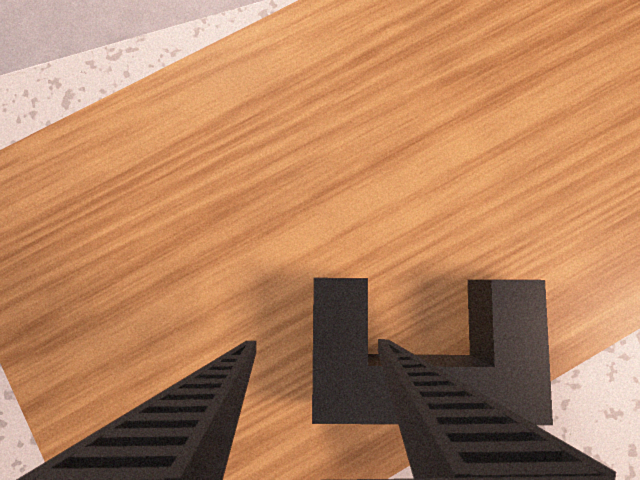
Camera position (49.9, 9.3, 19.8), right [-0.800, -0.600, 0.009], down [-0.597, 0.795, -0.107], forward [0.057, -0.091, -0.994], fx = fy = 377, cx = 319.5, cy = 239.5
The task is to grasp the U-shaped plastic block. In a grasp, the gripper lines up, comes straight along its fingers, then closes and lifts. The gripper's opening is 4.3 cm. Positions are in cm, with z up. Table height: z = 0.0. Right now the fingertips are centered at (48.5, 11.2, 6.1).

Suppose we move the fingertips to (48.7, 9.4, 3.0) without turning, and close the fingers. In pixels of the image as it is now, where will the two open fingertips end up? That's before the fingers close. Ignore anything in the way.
(288, 297) and (385, 296)

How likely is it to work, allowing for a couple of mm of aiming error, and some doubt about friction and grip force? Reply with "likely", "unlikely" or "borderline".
unlikely

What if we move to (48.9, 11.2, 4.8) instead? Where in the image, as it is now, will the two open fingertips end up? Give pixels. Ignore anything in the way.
(254, 334) and (364, 333)

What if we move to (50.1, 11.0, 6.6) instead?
(220, 314) and (345, 313)
